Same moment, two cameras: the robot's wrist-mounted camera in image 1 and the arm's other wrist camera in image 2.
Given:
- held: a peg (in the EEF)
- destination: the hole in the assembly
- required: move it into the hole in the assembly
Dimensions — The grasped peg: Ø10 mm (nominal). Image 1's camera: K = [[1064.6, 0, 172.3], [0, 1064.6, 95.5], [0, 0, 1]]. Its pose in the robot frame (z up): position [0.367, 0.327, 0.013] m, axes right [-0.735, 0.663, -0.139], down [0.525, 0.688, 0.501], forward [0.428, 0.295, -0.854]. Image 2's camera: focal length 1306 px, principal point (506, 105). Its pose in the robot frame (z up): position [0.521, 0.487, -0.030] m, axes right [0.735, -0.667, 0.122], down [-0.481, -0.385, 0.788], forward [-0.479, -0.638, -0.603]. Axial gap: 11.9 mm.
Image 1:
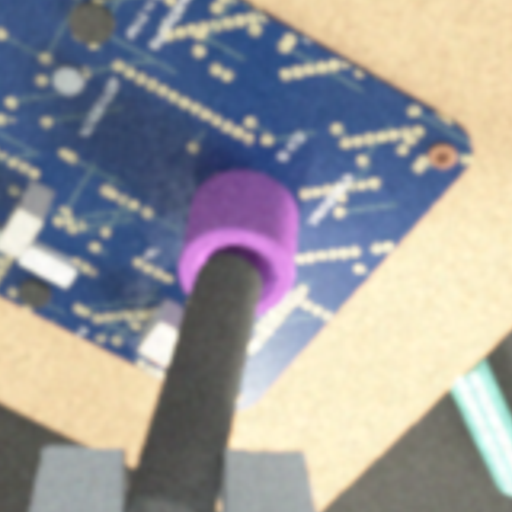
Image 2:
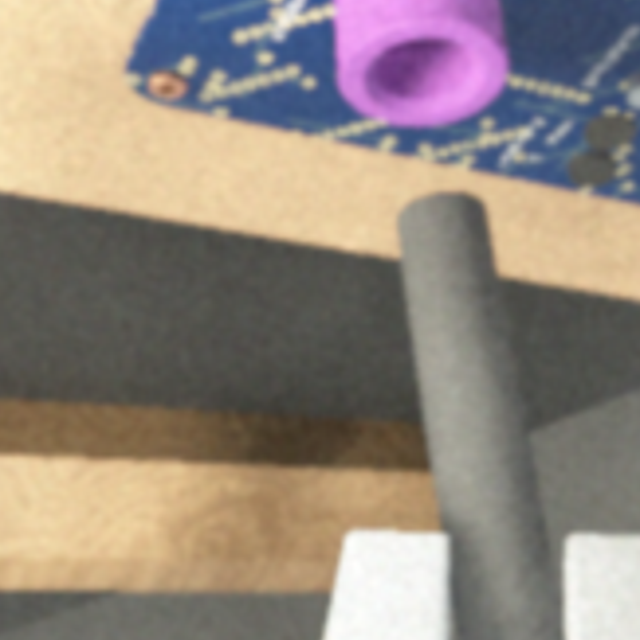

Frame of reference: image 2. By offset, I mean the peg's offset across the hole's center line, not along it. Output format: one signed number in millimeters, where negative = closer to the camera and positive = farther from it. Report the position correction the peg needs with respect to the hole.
-8.6
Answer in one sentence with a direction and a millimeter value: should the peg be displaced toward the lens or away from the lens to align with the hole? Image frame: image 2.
It should be displaced 8.6 mm toward the lens.
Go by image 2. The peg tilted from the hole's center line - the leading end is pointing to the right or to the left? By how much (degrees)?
3 deg left
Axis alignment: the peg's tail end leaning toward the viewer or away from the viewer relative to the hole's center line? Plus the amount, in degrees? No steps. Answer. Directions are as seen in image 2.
7 deg away
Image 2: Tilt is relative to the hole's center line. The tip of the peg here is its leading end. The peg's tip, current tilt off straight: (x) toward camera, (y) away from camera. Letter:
x
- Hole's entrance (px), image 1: (235, 275)
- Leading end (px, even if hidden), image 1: (228, 282)
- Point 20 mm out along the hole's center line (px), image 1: (223, 365)
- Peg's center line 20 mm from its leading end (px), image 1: (206, 366)
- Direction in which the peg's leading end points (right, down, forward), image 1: [0.19, -0.39, 0.90]
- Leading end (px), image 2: (440, 210)
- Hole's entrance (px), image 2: (424, 77)
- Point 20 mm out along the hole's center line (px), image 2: (441, 231)
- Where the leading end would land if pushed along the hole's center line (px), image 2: (431, 123)
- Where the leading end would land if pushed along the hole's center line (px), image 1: (235, 232)
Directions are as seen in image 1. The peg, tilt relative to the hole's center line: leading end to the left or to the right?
Right
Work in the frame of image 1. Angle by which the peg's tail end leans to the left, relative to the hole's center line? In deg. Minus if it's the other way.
3
